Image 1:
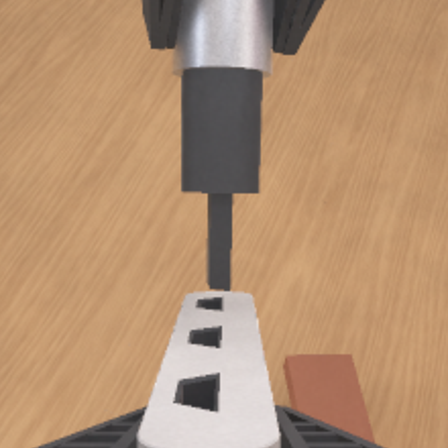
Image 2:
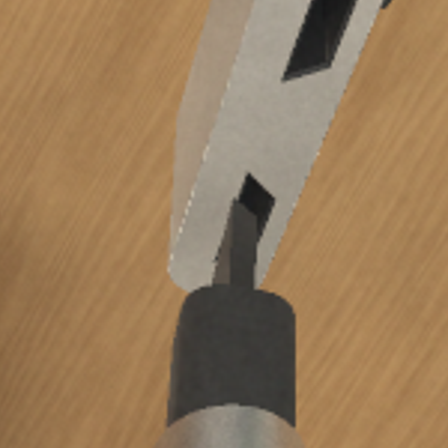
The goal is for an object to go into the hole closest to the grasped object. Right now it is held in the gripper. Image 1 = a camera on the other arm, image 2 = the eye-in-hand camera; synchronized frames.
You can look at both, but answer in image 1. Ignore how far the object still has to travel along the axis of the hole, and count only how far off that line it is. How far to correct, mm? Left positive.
2 mm
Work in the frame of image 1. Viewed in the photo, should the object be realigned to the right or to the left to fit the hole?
Left
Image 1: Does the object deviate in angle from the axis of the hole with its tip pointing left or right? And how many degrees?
left, 1 degree
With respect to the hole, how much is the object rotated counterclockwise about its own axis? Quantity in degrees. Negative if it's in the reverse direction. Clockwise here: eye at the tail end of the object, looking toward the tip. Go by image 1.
5
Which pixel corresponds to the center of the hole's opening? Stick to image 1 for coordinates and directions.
(209,303)
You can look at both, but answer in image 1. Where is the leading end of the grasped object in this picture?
(217,285)
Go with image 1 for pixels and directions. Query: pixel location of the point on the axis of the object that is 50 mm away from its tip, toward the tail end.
(221,65)
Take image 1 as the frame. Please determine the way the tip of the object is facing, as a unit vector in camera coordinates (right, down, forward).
[-0.02, 0.96, 0.26]
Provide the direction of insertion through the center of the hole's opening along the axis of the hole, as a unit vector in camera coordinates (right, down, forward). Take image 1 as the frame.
[0.00, 0.96, 0.26]
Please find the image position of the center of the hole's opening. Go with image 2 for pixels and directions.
(247,222)
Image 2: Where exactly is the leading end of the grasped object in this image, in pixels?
(236,238)
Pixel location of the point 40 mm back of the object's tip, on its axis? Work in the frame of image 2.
(229,422)
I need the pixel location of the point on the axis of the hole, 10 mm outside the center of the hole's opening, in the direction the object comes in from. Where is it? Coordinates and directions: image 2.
(248,262)
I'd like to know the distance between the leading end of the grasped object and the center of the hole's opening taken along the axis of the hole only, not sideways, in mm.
4 mm
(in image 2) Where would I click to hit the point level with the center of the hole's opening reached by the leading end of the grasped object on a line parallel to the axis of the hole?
(236,221)
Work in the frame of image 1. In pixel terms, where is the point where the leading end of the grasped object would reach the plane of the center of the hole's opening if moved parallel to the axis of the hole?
(217,303)
